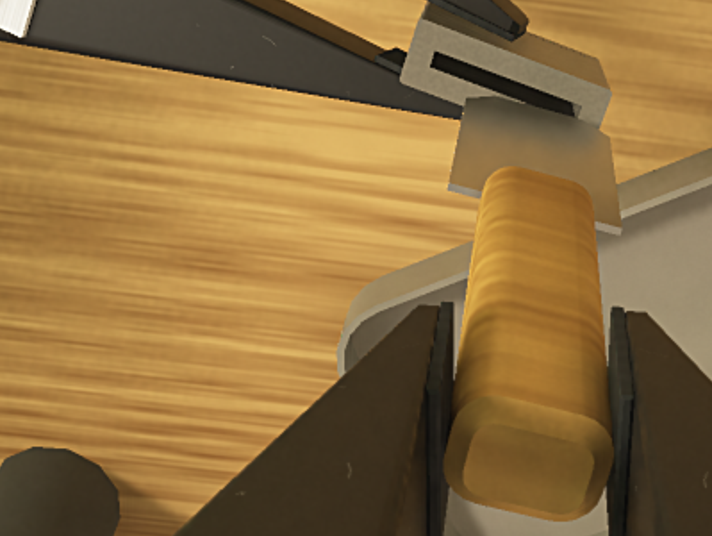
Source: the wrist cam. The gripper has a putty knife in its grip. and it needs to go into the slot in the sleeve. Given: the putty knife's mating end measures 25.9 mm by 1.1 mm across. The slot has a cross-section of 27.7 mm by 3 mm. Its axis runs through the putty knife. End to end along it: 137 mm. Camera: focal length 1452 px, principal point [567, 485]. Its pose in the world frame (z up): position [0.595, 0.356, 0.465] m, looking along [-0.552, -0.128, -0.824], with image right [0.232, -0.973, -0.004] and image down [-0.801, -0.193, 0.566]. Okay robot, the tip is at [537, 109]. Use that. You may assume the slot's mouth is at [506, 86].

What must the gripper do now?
Tilt the putty knife's rear end 4° up in the image, pivoting on its tip. Roll it 5° clockwise, as seen from its rear end. Shift the putty knife 5.5 mm left and 3.9 mm up in the image. Then guide it straight in.
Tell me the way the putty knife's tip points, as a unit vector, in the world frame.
[-0.10, -0.01, -0.99]
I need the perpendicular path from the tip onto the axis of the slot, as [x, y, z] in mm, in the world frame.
[2.4, 6.3, -0.5]
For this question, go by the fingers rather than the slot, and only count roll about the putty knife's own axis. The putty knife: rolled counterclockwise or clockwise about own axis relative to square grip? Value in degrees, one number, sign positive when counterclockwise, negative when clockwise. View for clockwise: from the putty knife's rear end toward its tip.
-13
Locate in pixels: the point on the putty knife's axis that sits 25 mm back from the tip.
[536, 147]
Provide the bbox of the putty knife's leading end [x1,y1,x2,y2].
[495, 95, 580, 121]
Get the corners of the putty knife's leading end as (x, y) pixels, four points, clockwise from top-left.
[495, 95], [580, 118], [579, 121], [495, 99]
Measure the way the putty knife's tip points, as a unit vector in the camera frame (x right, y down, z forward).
[-0.01, -0.48, 0.88]
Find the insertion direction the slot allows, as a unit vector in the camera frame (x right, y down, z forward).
[-0.04, -0.41, 0.91]
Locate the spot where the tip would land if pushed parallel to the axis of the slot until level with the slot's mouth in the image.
[537, 108]
